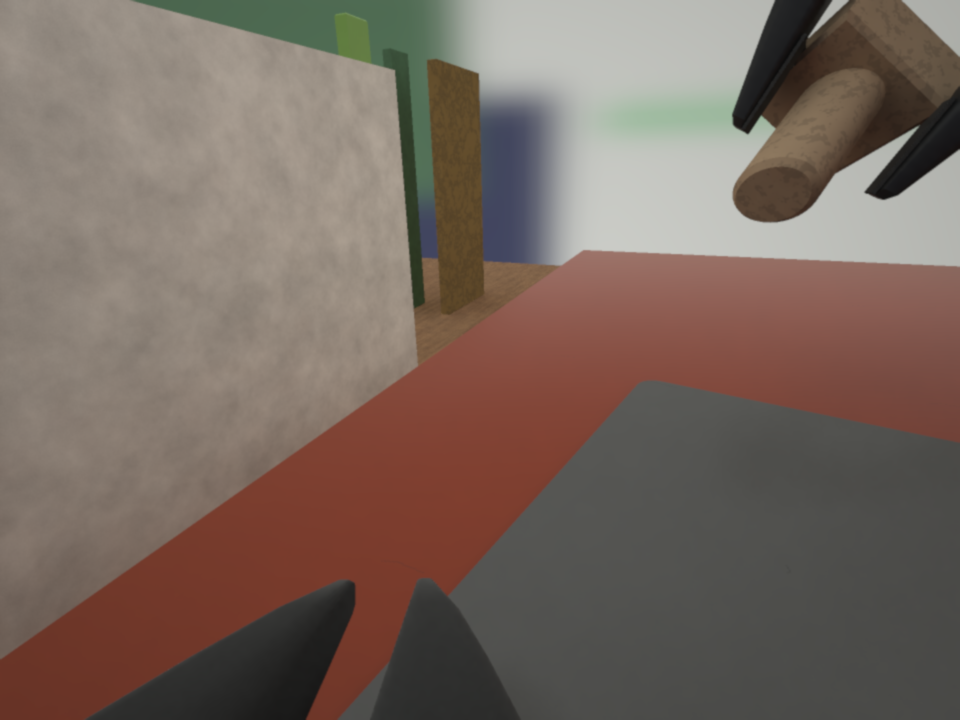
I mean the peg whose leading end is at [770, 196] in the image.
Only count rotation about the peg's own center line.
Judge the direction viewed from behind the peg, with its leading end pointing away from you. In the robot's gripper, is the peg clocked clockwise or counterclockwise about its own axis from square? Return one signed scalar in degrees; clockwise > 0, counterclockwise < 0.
-19.4

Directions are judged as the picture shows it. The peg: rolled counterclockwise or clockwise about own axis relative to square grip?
clockwise

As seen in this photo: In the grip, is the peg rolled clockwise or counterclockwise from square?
clockwise

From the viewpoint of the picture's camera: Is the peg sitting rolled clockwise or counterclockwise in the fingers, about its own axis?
clockwise

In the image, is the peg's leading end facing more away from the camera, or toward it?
toward
